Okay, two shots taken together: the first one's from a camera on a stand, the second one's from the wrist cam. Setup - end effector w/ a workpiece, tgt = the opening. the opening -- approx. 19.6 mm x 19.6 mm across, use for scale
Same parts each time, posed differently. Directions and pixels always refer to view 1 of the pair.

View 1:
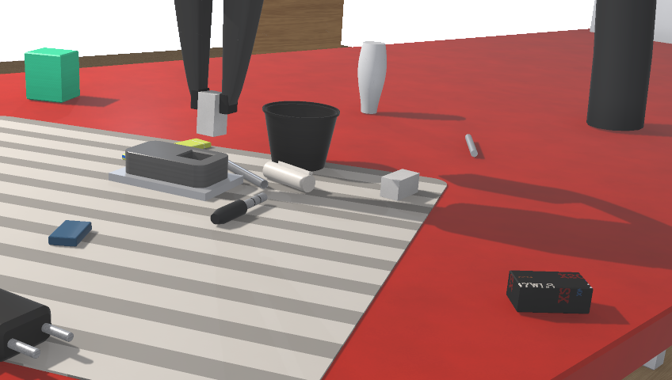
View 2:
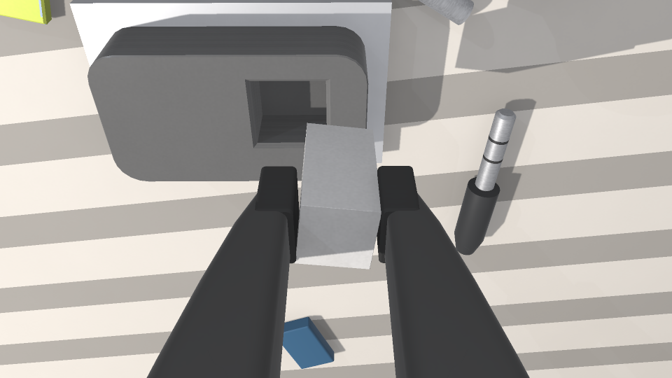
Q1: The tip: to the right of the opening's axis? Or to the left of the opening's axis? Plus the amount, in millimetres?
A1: Right, 11 mm
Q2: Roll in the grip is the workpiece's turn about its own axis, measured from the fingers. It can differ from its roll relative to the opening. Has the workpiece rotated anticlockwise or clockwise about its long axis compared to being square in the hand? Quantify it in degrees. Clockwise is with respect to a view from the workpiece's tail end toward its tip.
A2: Clockwise, 6.8 degrees
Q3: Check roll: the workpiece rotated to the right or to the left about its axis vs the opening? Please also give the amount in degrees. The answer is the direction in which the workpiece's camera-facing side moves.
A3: Left, 6.8 degrees
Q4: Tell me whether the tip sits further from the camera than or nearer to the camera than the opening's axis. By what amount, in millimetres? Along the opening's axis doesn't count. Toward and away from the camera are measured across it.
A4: Nearer, 6 mm
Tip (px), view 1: [211, 133]
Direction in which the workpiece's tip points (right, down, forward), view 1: [-0.09, 0.96, 0.25]

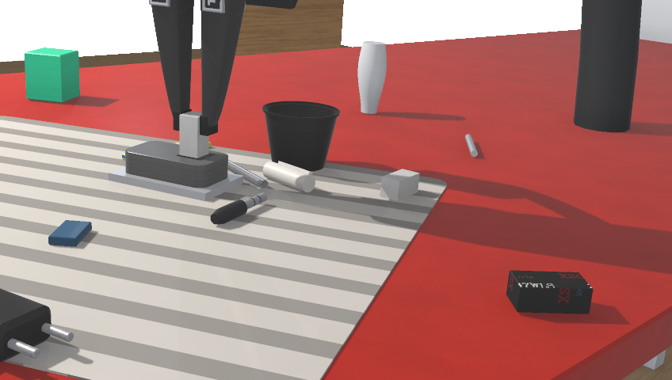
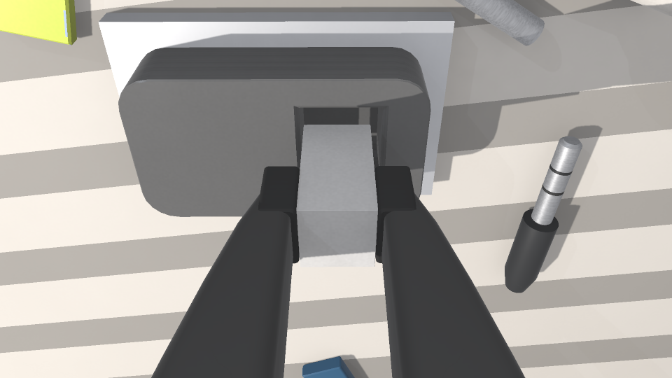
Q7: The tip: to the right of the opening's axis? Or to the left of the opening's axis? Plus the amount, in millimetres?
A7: Left, 2 mm
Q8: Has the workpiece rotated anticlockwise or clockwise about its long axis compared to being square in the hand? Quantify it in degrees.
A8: 0.0 degrees
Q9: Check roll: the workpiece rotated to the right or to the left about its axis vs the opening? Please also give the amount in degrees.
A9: 0.0 degrees
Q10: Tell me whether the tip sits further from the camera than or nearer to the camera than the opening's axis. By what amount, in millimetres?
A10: Nearer, 1 mm
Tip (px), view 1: [194, 154]
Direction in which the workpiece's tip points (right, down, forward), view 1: [-0.06, 0.95, 0.30]

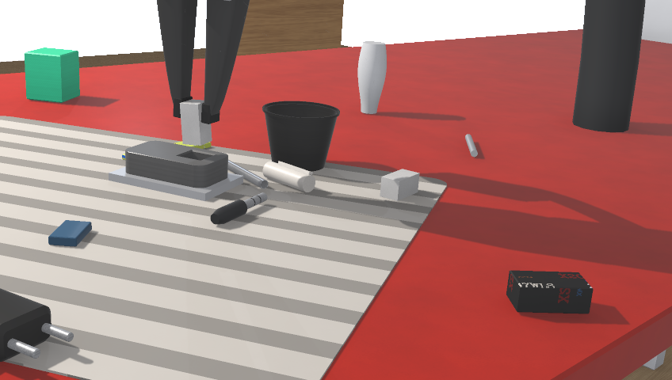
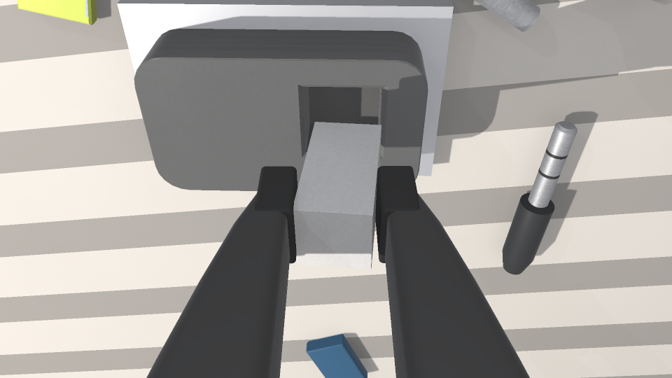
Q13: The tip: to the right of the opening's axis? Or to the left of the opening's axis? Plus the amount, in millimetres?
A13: Right, 1 mm
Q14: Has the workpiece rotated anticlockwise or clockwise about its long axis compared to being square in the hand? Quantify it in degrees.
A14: Anticlockwise, 0.9 degrees
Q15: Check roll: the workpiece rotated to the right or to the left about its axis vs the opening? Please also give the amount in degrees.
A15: Right, 0.8 degrees
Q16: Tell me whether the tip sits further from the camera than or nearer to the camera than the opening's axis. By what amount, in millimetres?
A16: Nearer, 2 mm
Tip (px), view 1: [197, 142]
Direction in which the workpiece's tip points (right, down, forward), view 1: [0.02, 0.96, 0.29]

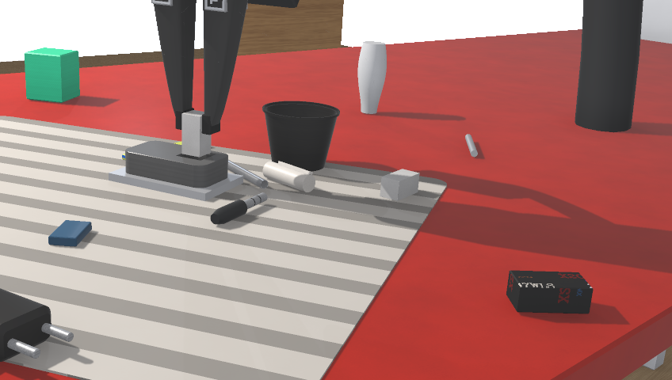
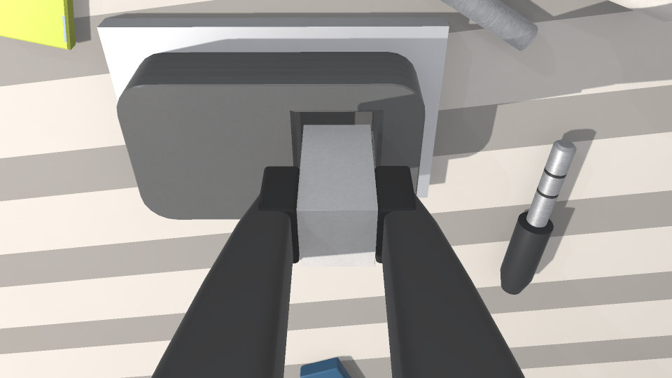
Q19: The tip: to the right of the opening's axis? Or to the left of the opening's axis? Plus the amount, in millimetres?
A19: 0 mm
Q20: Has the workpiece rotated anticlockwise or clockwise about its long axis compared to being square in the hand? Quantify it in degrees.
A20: 0.0 degrees
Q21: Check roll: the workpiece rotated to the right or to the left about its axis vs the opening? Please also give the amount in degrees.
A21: 0.0 degrees
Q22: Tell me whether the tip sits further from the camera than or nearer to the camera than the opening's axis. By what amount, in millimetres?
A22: 0 mm
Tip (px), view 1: [196, 153]
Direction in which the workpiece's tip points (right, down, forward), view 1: [-0.06, 0.95, 0.30]

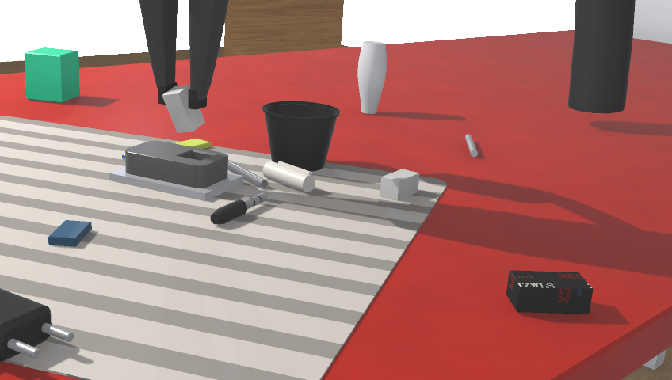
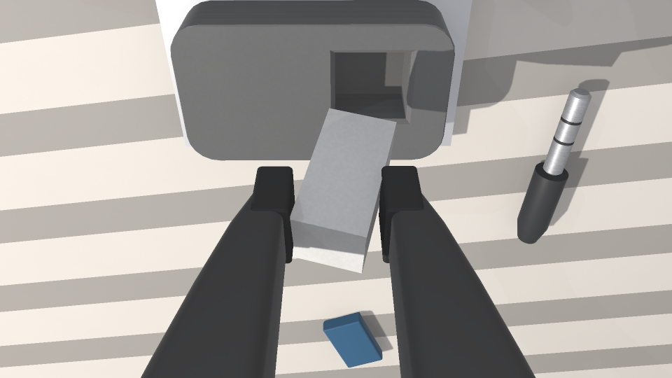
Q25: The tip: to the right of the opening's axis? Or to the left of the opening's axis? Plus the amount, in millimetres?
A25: Left, 4 mm
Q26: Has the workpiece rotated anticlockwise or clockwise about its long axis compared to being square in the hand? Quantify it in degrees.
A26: Clockwise, 1.6 degrees
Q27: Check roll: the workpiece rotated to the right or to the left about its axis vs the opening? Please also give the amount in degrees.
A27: Left, 3.7 degrees
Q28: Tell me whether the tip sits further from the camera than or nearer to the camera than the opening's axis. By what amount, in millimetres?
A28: Further, 1 mm
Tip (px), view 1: [191, 127]
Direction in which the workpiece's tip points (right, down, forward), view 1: [0.28, 0.86, 0.43]
